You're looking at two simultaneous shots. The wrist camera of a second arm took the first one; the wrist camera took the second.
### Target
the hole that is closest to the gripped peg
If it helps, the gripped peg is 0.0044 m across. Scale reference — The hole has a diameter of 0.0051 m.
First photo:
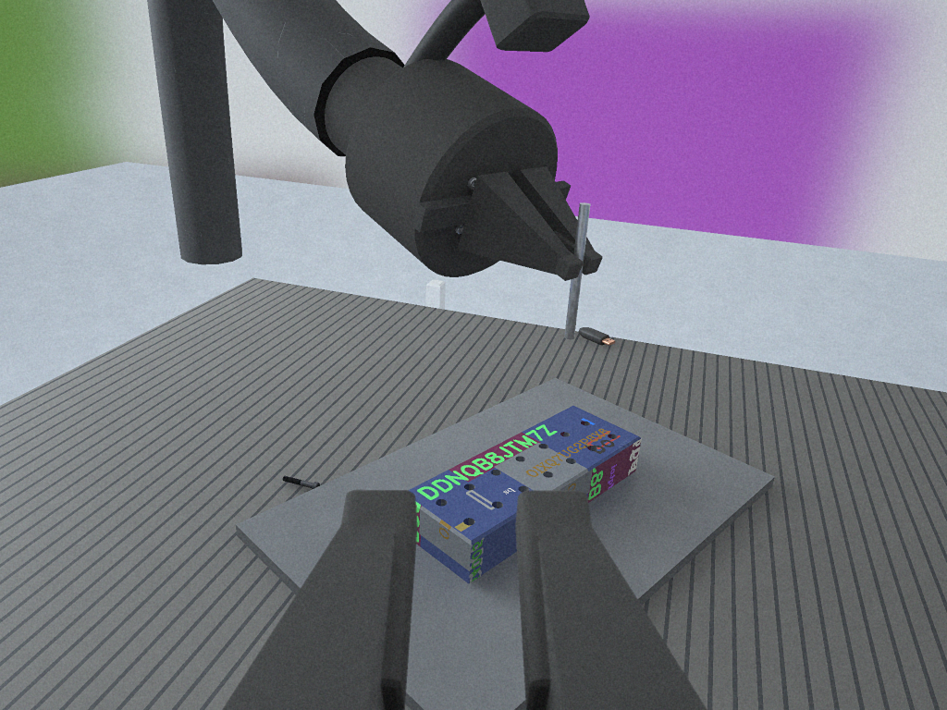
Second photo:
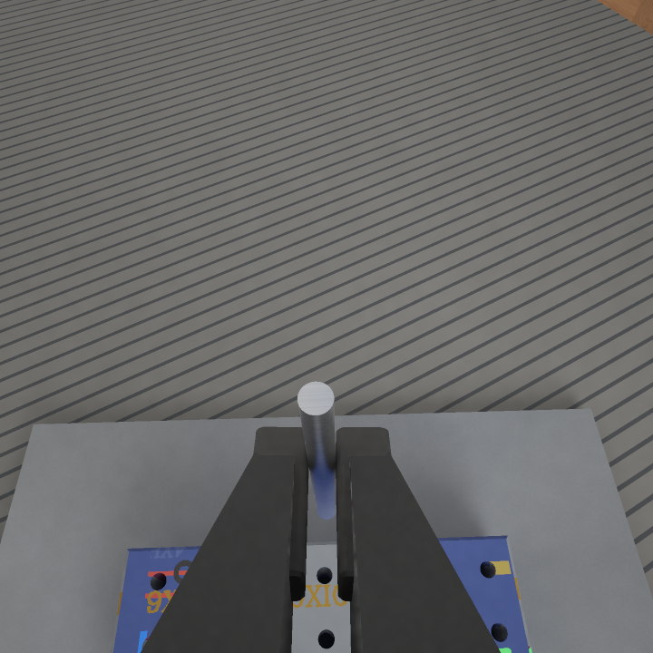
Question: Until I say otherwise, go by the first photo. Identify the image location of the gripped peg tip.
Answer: [569, 337]

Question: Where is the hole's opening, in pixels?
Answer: [548, 474]

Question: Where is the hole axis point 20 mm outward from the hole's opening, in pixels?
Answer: [552, 439]

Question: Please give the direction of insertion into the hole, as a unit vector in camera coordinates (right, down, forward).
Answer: [-0.05, 0.90, 0.43]

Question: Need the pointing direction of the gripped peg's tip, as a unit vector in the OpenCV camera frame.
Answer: [-0.05, 0.92, 0.39]

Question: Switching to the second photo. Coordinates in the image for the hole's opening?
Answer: [324, 575]

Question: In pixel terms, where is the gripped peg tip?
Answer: [326, 509]

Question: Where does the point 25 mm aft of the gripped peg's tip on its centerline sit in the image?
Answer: [323, 475]

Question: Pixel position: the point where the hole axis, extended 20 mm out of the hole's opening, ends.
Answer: [324, 565]

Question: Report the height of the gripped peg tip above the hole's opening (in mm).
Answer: 73.2

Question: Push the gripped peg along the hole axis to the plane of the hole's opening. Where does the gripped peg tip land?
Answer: [324, 564]

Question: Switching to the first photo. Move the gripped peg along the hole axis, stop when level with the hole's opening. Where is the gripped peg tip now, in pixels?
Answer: [553, 477]

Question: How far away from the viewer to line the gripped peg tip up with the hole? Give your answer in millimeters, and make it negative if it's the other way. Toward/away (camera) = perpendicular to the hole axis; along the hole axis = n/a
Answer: +2.0

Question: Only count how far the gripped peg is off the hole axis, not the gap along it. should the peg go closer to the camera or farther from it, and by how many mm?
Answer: farther from the camera, 2.0 mm

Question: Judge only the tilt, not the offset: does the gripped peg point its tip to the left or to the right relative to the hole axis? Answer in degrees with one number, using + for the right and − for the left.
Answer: 0

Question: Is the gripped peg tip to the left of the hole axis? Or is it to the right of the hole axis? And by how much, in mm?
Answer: 2.5 mm right

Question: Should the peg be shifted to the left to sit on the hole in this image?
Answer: Yes

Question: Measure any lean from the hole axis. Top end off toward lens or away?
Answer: away

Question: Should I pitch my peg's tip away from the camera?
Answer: Yes.
